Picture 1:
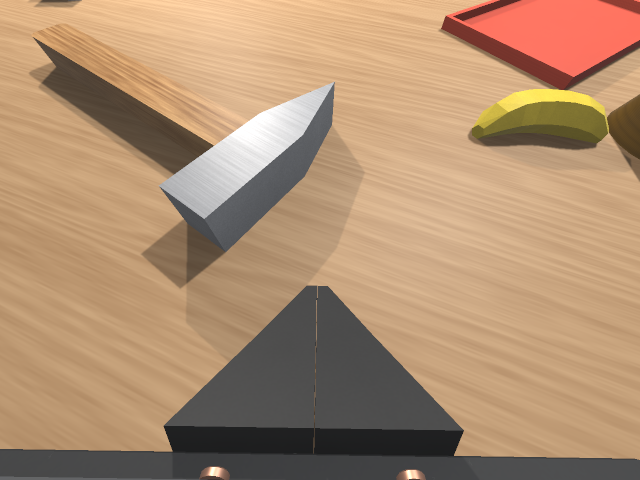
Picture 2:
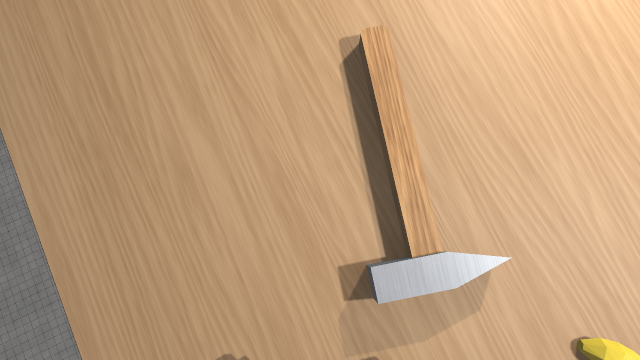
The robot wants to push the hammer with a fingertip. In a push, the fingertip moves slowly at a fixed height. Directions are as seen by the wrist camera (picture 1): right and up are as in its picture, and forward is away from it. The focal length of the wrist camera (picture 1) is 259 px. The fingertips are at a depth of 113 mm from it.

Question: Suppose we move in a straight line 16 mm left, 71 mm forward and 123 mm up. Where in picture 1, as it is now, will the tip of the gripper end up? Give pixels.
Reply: [296, 100]

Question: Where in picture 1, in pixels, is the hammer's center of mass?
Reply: [244, 155]

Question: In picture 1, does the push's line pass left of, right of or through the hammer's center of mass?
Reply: Right of it

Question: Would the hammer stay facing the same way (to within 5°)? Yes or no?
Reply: No

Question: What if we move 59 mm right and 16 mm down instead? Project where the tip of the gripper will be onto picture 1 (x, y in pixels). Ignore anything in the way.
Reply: [451, 331]
